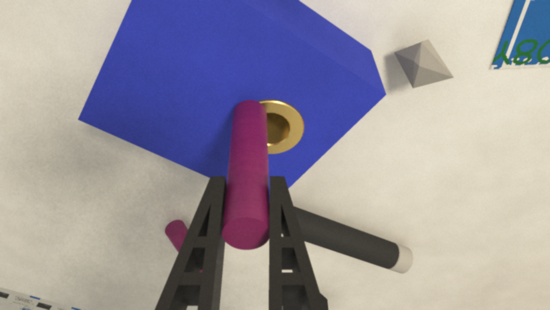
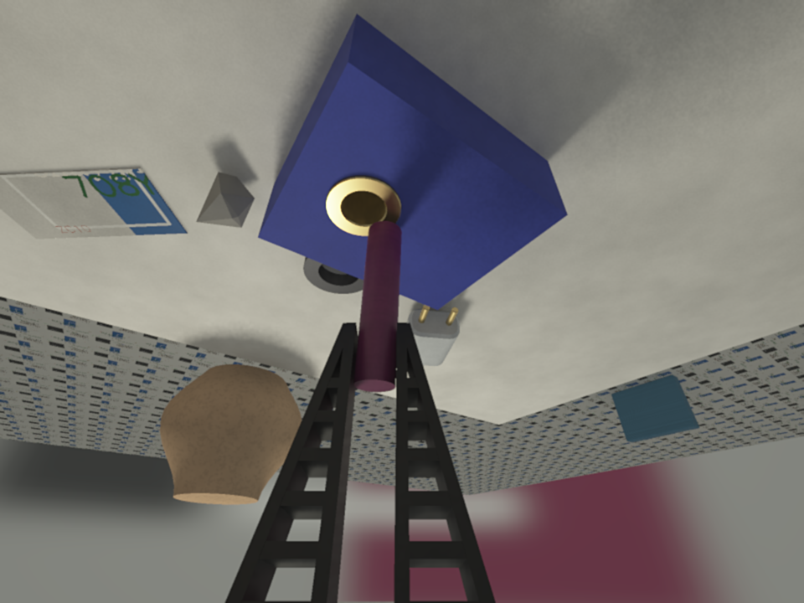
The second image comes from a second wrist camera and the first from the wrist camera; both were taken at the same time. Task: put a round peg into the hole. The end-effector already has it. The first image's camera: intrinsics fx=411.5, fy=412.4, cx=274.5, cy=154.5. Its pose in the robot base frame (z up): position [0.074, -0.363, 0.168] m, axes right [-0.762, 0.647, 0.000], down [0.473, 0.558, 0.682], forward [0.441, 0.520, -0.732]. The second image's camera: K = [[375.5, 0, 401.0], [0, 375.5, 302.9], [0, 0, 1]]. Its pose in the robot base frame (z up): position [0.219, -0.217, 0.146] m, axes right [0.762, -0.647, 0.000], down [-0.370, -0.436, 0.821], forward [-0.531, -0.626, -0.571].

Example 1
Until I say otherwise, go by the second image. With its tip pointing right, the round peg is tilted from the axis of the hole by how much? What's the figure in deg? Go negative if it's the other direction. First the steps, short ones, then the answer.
Tip at (385, 232)
50 mm back along its center line: (377, 350)
If it were straight, that would be at (381, 344)
The difference has a component of 3.4 px left
At about 3.08 px/mm, that's 3.4 / 3.08 = 1.1 mm
Its rear end leans asin(1.1 / 50) = 1° that way, so its tip points right
=> 1

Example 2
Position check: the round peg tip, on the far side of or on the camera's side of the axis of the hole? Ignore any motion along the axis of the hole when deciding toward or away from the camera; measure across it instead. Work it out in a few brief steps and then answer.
The second image: tip at (385, 232), hole at (363, 209)
The first image: tip at (250, 114), hole at (270, 129)
Let g be the gap along the axis, d the offset away from the second image's camera, and s the offset to the right in the second image
s ≈ 8.7 mm
In the second image it looks 7.8 mm out along the axis: 0.66 g + 0.75 d - 0.03 s = 7.8
In the first image it looks -5.8 mm out along the axis: 0.64 g - 0.77 d - 0.06 s = -5.8
Solving: g = 2.3 mm, d = 8.7 mm
=> far side

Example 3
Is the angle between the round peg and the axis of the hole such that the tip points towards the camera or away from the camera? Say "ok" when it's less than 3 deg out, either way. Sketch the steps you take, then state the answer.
Tip at (385, 232)
50 mm back along its center line: (377, 350)
If it were straight, that would be at (381, 344)
The difference has a component of 7.4 px away from the camera
At about 1.47 px/mm, that's 7.4 / 1.47 = 5.0 mm
Its rear end leans asin(5.0 / 50) = 6° that way, so its tip points towards the camera
=> towards
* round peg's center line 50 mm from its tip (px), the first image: (247, 203)
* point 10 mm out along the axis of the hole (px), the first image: (269, 145)
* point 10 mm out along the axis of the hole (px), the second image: (362, 228)
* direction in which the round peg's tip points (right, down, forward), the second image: [0.03, -0.87, 0.49]
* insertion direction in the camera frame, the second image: [0.00, -0.82, 0.57]
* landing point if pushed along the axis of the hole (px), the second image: (385, 228)
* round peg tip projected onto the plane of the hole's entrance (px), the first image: (250, 110)

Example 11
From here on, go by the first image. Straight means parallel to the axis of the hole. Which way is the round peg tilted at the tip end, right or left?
Left

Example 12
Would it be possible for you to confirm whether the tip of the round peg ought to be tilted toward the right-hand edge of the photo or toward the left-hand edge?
It ought to be tilted toward the right-hand edge.
